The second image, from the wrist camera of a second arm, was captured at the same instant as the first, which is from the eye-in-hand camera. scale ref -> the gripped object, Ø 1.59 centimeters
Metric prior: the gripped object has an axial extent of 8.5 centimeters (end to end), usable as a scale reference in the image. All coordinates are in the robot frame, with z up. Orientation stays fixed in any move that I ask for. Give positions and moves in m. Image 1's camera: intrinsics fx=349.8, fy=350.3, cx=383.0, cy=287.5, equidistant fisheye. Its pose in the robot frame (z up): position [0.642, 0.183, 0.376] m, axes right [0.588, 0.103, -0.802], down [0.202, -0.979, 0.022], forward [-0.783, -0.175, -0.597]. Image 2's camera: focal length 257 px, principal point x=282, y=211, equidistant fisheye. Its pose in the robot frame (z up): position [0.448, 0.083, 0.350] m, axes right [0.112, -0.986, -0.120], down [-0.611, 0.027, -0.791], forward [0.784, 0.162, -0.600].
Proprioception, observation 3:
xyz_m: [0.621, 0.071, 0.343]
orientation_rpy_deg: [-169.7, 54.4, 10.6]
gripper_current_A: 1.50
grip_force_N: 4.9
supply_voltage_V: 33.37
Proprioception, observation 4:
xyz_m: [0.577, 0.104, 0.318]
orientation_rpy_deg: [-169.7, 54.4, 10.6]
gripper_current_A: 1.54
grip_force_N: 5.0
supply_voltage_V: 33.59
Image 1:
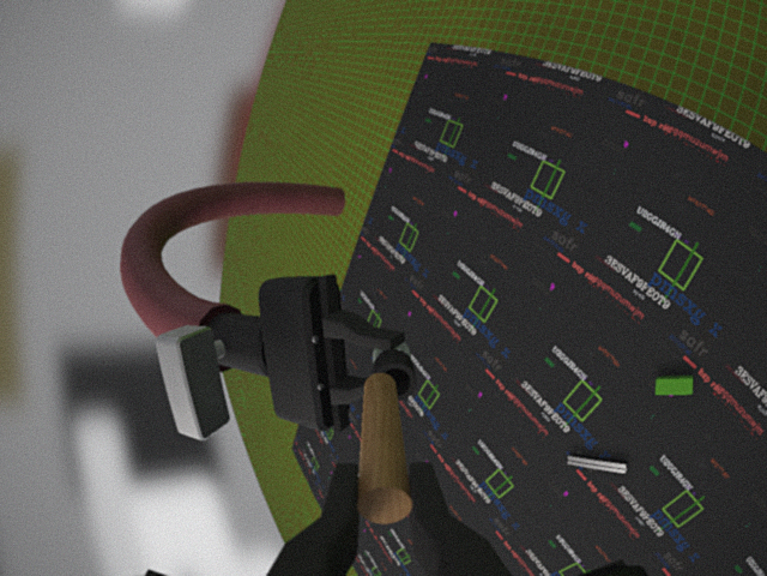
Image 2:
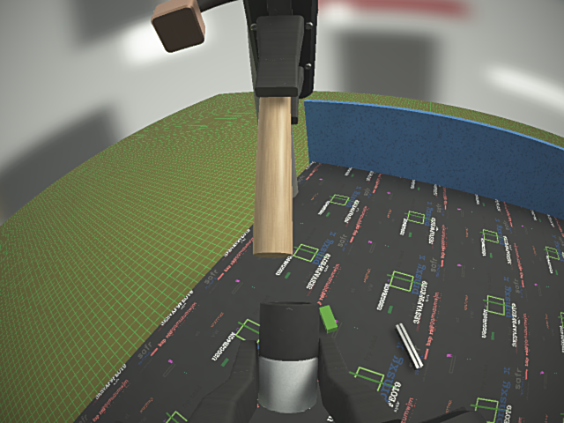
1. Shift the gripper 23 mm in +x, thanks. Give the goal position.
[0.600, 0.104, 0.318]

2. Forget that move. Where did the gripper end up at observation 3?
[0.621, 0.071, 0.343]
